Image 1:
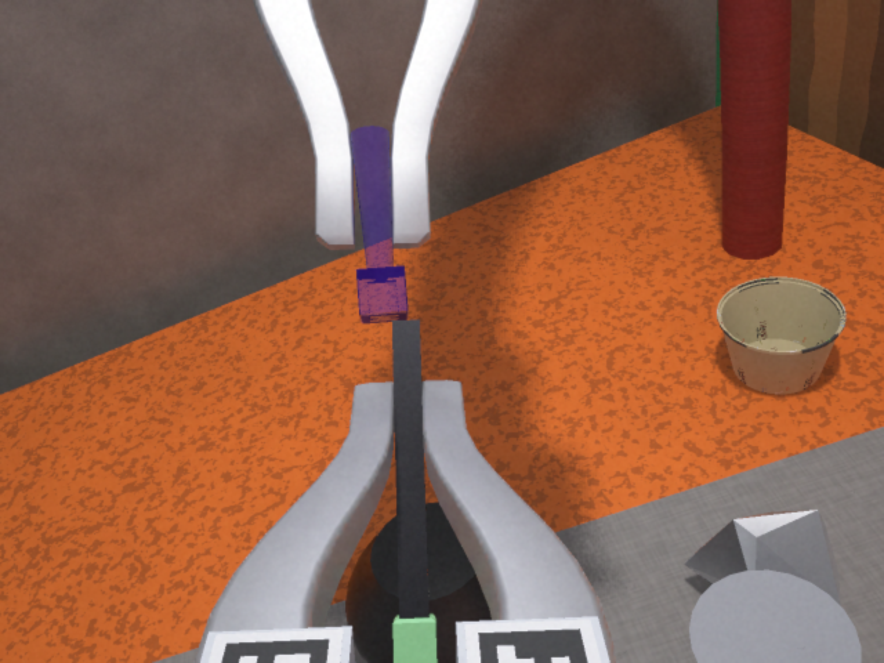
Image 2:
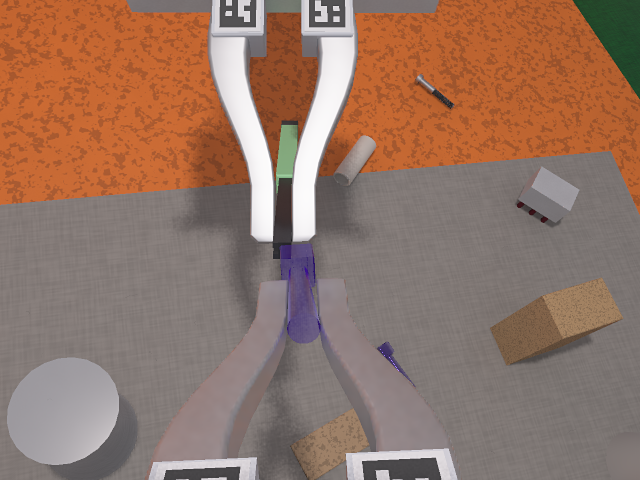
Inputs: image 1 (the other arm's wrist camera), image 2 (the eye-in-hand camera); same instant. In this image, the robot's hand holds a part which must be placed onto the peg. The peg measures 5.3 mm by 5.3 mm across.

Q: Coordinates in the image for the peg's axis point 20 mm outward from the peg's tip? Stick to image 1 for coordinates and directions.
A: [403, 225]
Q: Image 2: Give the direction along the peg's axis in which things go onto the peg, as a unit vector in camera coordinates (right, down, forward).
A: [-0.03, -0.44, 0.90]
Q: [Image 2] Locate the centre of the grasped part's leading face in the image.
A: [296, 258]
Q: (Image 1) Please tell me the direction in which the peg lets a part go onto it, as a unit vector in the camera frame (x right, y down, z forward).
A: [0.04, 0.98, -0.21]
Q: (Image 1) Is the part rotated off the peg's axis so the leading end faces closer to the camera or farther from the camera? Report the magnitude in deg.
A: farther, 2°
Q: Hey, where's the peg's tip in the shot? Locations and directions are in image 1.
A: [406, 323]
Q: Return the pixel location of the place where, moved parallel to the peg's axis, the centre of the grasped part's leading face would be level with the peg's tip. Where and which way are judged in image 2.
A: [296, 256]
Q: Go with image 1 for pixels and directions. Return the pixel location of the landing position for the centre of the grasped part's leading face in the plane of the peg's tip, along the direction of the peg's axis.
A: [384, 326]
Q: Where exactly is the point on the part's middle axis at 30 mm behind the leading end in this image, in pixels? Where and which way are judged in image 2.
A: [302, 310]
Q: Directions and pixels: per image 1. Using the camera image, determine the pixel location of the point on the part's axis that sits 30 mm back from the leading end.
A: [372, 174]
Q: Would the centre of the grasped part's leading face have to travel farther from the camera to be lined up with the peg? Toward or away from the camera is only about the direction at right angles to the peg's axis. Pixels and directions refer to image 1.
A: no
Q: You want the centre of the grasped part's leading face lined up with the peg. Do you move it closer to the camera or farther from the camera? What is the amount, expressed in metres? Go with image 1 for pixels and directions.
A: closer, 0.0020 m
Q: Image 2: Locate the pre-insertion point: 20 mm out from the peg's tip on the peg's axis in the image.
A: [279, 285]
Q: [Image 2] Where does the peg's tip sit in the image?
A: [281, 250]
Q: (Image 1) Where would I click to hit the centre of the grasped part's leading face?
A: [384, 318]
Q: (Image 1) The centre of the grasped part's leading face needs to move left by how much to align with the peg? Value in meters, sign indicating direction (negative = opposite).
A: -0.0043
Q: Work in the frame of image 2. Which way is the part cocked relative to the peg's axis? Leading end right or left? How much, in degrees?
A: left, 3°
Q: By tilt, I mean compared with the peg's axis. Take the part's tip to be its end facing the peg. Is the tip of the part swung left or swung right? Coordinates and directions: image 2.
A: It's swung left.
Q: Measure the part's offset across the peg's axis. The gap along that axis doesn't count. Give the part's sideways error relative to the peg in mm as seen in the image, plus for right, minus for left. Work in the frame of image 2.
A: +4.4 mm
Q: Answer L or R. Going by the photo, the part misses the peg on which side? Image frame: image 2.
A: R
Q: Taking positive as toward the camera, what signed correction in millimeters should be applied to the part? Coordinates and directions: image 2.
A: +1.7 mm
